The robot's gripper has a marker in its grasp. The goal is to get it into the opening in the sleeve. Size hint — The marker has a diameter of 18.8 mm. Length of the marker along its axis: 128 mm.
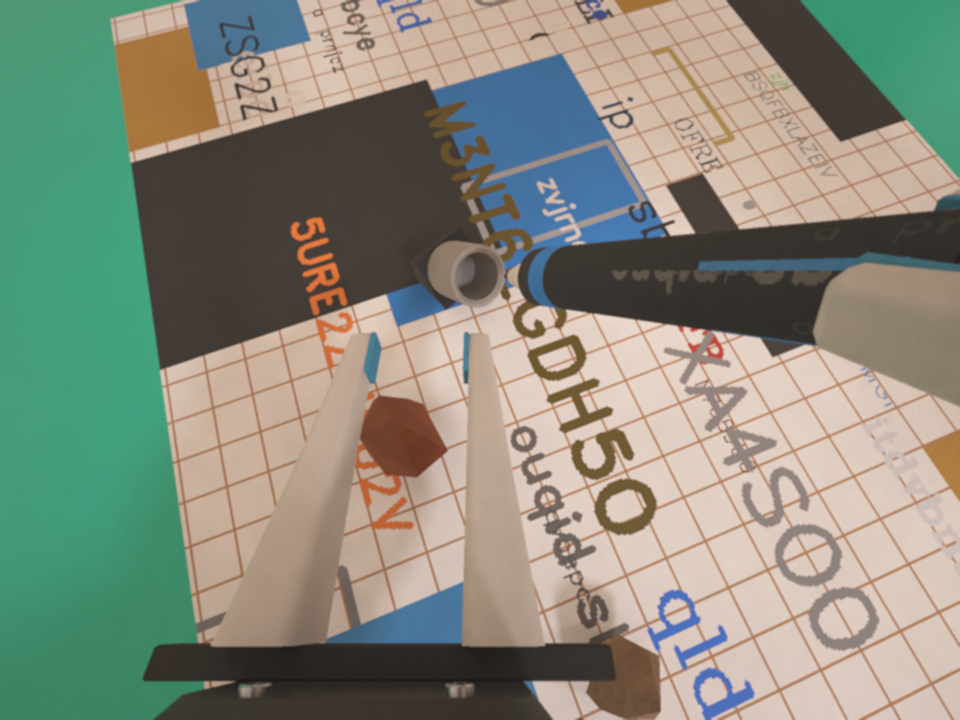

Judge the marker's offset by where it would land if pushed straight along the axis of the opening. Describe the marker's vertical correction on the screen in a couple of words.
Move it down
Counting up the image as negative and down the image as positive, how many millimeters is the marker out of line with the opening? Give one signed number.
-3.1 mm
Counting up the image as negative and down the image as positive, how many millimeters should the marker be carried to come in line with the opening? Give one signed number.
+3.1 mm
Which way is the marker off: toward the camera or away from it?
Away from the camera, 5.1 mm.
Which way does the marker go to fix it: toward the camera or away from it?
Toward the camera, 5.1 mm.
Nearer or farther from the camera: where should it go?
nearer
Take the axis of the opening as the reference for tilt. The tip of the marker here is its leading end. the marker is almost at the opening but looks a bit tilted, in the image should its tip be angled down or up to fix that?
its tip should be angled up.
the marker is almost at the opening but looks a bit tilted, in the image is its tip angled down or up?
its tip is angled down.
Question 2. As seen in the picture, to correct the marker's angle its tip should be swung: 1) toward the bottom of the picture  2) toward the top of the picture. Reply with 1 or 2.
2
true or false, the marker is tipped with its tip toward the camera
false
